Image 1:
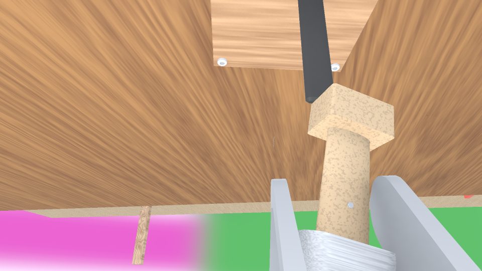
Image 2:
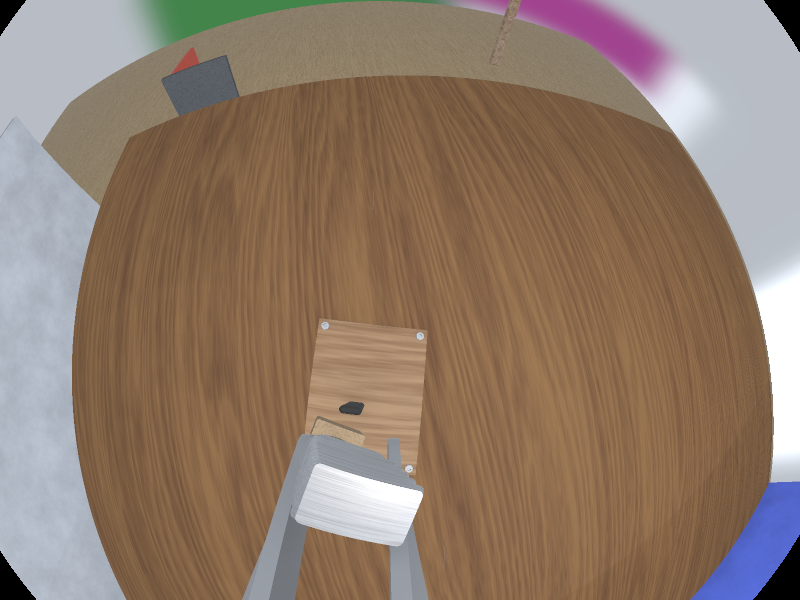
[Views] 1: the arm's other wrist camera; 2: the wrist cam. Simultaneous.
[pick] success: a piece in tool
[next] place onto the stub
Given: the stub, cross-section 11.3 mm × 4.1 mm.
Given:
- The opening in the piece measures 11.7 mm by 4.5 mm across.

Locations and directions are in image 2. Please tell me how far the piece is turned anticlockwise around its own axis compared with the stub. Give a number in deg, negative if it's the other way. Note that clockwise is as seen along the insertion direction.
-15

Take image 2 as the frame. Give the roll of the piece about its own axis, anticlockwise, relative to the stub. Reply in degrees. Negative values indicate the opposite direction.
-15

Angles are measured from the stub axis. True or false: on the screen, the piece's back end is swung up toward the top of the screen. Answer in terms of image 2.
False

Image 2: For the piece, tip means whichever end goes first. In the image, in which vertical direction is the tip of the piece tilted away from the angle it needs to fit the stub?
Up

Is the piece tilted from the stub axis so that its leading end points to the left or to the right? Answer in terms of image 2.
Left

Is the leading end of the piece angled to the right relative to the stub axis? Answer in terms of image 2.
No

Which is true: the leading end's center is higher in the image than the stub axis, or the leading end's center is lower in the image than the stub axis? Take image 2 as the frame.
Lower

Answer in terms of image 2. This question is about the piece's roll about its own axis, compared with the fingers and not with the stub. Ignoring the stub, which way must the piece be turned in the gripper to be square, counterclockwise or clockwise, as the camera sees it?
It must be turned counterclockwise in the gripper.

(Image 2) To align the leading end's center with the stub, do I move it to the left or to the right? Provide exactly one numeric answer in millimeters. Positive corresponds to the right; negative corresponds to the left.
6.7

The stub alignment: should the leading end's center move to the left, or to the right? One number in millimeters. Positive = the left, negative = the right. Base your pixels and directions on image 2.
-6.7

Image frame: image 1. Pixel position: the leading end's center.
(351, 105)

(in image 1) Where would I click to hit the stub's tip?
(320, 102)

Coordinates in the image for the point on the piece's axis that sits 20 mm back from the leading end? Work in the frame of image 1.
(347, 159)

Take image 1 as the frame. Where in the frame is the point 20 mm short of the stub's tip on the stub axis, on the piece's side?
(325, 150)

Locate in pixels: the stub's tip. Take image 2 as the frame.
(350, 410)

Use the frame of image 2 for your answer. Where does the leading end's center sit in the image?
(334, 437)

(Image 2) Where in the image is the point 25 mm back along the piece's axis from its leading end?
(338, 450)

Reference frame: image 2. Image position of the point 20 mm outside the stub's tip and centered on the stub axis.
(346, 413)

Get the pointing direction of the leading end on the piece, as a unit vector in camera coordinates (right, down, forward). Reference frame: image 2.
[-0.26, 0.27, 0.92]

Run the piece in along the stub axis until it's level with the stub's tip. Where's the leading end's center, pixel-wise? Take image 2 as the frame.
(336, 434)

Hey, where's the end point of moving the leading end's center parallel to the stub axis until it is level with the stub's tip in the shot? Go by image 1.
(347, 82)

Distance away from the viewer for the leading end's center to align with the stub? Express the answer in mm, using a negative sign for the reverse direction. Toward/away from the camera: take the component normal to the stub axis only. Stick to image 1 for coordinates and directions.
10.4

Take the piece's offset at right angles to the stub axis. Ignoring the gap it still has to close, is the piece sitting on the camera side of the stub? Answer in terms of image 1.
Yes

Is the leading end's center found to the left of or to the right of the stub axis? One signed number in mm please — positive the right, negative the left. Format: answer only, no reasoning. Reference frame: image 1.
10.0

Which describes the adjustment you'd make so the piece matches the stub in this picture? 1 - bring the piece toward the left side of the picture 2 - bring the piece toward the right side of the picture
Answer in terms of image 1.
1
